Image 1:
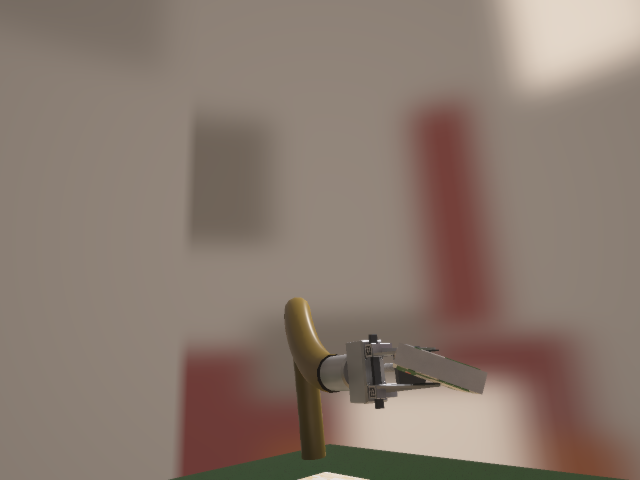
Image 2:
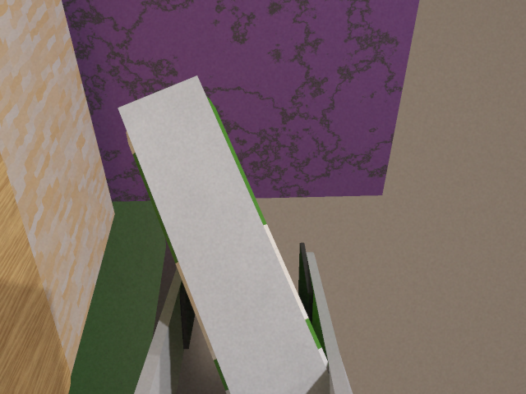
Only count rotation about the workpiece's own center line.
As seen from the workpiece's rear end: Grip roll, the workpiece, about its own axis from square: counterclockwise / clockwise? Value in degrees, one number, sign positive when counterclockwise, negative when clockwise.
23

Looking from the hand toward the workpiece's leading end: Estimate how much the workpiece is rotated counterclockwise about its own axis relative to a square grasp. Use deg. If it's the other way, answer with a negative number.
23

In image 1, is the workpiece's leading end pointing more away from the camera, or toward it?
Toward

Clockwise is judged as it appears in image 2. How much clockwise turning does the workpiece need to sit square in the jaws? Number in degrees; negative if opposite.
23

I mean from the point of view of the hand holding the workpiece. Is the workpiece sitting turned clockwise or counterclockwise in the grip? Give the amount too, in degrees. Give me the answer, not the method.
Counterclockwise, 23°
